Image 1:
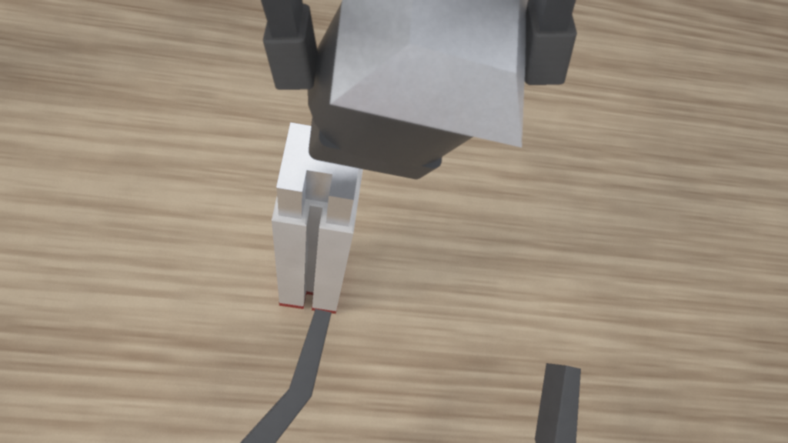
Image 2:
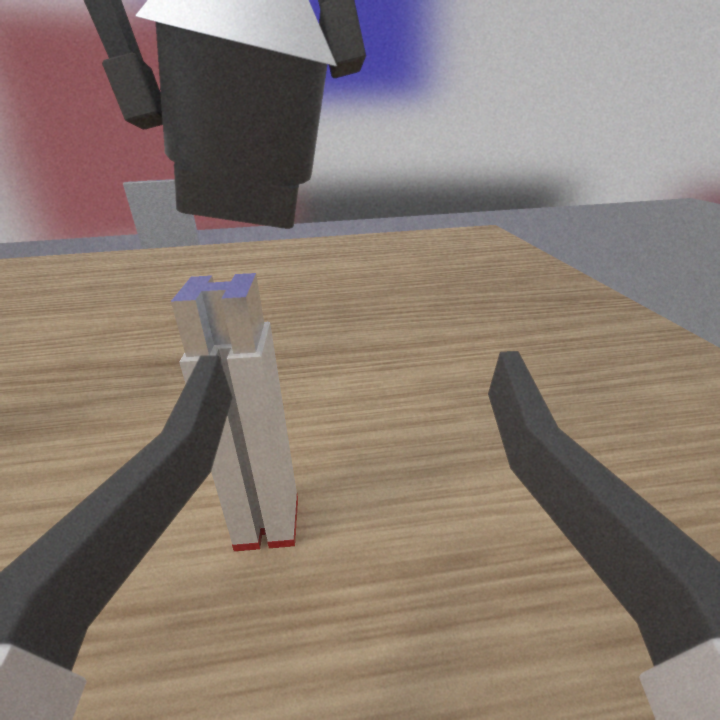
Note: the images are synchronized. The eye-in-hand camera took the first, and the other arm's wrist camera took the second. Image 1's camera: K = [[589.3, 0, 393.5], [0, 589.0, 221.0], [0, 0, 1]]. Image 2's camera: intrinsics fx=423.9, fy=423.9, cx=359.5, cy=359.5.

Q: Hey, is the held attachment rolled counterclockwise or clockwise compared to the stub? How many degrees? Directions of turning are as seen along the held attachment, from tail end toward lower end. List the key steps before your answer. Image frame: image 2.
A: Across its lower end, its midline runs from (184, 190) to (293, 207)
Matched to the stub, that would run from (185, 188) to (292, 209)
So it's rolled about 5° counterclockwise
=> 5 degrees counterclockwise
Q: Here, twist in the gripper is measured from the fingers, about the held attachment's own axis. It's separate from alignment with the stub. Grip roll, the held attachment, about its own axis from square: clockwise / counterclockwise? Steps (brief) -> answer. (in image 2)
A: Across its lower end, its midline runs from (184, 190) to (293, 207)
Square in the fingers, that would run from (184, 192) to (292, 205)
So it's rolled about 5° clockwise
=> clockwise
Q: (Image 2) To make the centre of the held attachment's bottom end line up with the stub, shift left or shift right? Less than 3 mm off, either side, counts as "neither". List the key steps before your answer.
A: Lower end at (240, 199), stub at (216, 286)
Gap along the axis ≈ 28.3 mm
Pushed straight on, it lands at (254, 282)
Its miss has a component of 38.0 px right
Scale that way ≈ 2.9 px/mm
Offset = 38.0 / 2.9 = 13.1 mm
=> left
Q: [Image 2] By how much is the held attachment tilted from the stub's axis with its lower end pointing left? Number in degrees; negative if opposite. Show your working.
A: Lower end at (240, 199)
50 mm back along its center line: (248, 3)
If it were straight, that would be at (207, 0)
The difference has a component of 37.2 px right
At about 4.0 px/mm, that's 37.2 / 4.0 = 9.3 mm
Its tail end leans asin(9.3 / 50) = 11° that way, so its lower end points left
=> 11
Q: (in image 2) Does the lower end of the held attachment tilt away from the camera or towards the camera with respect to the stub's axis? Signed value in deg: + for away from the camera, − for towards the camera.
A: 15
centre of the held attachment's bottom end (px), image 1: (372, 113)
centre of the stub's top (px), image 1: (321, 160)
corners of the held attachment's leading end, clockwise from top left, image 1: (320, 44), (430, 72), (422, 181), (306, 158)
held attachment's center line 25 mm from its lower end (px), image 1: (405, 78)
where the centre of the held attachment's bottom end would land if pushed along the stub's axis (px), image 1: (362, 163)
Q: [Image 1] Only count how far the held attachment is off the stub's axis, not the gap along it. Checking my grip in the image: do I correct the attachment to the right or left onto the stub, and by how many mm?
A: Left, 13.1 mm
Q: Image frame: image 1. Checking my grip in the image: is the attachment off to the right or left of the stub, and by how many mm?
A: Right, 13.1 mm
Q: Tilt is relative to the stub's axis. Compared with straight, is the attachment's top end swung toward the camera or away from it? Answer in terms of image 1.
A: The top end is swung toward the camera.
